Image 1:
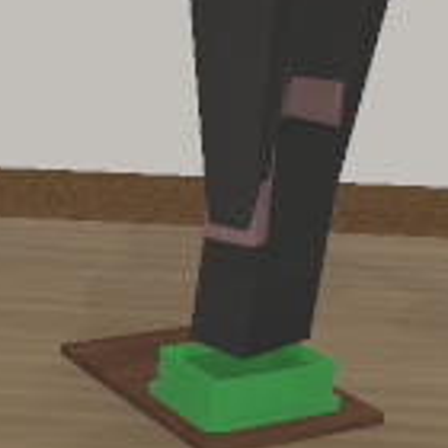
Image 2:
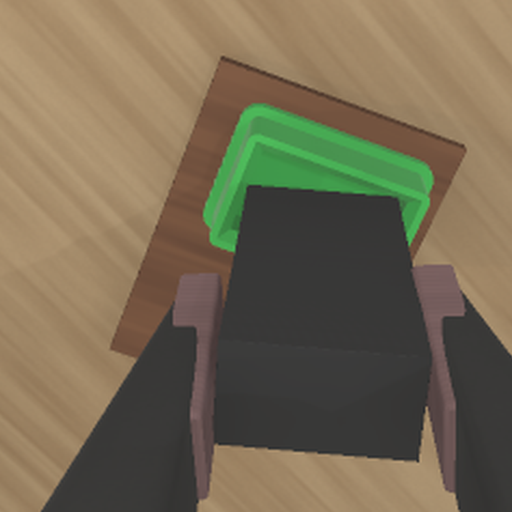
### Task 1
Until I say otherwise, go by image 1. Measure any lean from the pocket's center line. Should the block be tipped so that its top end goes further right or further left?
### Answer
left
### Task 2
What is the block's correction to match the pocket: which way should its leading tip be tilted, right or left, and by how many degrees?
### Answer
Right, 3 degrees
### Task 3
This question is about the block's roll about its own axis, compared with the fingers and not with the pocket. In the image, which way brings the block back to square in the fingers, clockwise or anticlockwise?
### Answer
anticlockwise
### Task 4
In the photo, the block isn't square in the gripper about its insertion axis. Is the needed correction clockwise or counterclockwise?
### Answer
Counterclockwise
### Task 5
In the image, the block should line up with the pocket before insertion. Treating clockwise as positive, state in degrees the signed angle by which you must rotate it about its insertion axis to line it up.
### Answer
+17°
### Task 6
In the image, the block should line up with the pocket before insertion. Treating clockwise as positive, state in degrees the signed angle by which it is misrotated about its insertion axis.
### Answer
-17°
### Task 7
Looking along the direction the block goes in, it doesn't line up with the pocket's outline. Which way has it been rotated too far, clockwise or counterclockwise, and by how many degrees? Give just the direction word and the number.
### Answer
counterclockwise 17
